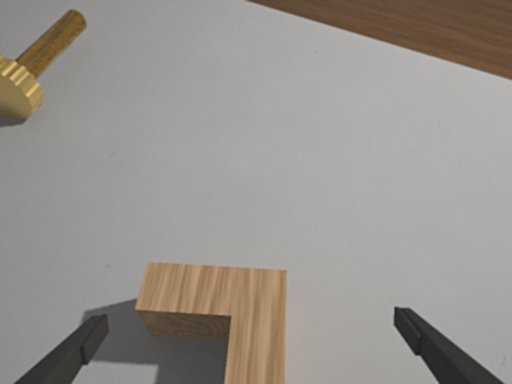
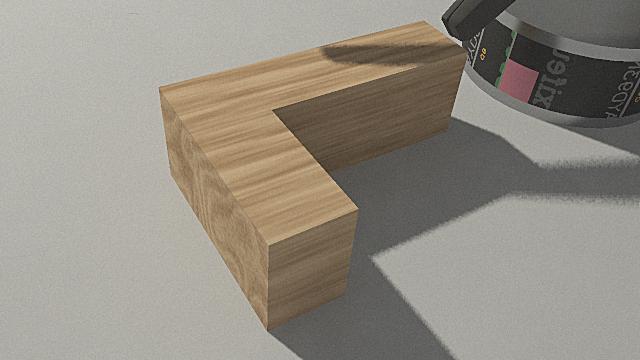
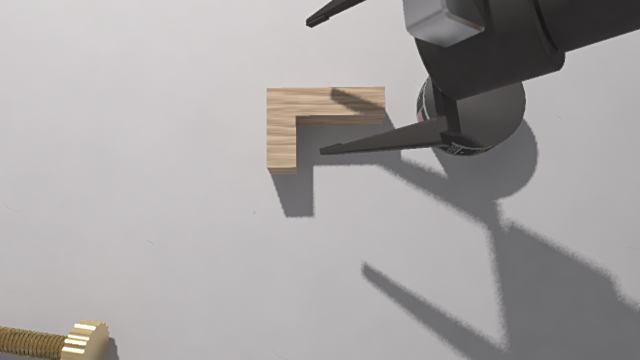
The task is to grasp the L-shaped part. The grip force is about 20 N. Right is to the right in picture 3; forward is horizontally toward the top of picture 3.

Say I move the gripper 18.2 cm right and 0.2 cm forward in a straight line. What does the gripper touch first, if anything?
Nothing
